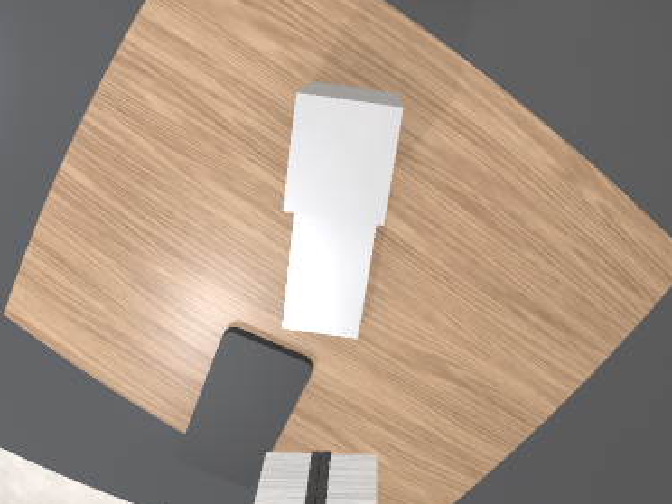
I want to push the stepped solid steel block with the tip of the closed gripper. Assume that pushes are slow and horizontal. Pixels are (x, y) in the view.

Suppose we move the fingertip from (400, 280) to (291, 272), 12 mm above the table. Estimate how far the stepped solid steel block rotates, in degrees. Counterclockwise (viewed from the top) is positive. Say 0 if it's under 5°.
-36
